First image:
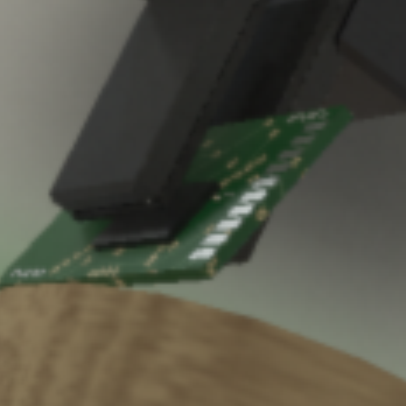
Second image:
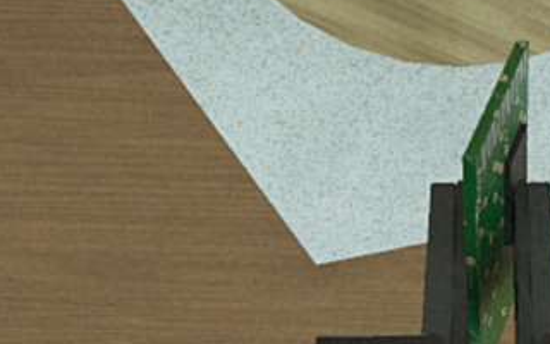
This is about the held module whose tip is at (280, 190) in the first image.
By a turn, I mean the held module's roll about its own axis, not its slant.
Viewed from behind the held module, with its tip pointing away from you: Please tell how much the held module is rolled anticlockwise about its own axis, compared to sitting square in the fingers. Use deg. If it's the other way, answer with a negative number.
16
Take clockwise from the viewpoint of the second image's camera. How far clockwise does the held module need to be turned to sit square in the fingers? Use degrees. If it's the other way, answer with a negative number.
-16
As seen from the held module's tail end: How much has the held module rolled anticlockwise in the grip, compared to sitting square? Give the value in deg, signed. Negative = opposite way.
16
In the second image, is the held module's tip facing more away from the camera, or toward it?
Toward
